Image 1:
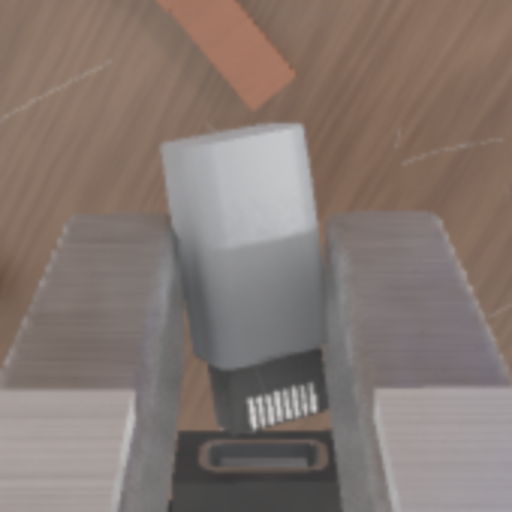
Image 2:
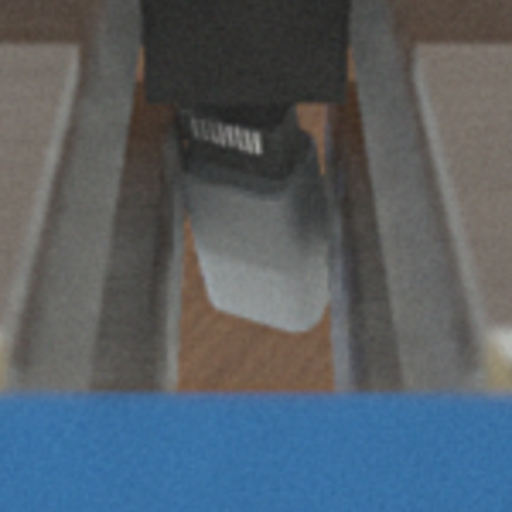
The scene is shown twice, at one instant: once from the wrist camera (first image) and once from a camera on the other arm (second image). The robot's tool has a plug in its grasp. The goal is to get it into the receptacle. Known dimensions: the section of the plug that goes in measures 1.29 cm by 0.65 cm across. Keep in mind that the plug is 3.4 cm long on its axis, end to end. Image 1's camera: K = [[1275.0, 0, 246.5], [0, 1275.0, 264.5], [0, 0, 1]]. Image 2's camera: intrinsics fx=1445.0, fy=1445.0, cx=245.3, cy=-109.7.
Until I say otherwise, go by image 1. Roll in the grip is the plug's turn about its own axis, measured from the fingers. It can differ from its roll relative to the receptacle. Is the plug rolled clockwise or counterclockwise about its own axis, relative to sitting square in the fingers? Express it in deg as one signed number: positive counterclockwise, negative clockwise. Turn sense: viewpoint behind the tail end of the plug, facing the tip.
25
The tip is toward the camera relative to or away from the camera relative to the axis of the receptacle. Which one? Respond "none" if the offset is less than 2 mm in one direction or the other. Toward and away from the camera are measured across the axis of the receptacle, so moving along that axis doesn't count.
none
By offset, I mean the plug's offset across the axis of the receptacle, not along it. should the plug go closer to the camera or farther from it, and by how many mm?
farther from the camera, 1 mm
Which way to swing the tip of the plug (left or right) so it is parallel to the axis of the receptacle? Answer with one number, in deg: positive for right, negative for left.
-8
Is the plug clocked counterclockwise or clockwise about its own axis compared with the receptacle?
counterclockwise
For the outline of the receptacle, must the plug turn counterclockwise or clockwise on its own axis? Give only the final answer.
clockwise
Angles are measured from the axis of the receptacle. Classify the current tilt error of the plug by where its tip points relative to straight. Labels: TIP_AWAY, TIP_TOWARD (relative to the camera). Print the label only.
TIP_TOWARD
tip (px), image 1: x=273, y=417
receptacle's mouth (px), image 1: x=263, y=455
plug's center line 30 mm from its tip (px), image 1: x=236, y=169
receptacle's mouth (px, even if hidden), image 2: x=245, y=59
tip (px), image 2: x=235, y=100
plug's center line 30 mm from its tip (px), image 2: x=269, y=265
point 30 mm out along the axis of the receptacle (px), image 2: x=245, y=247
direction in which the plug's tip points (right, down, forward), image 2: [-0.14, -0.78, -0.61]
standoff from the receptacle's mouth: 5 mm
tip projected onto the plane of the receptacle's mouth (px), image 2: x=235, y=64
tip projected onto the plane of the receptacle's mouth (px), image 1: x=273, y=458
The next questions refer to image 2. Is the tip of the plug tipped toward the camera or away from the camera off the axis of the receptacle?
toward
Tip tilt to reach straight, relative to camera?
5° away from the camera.
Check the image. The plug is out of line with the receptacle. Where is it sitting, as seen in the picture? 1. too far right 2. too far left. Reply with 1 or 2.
2
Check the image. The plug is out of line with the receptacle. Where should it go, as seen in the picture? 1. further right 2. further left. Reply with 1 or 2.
1
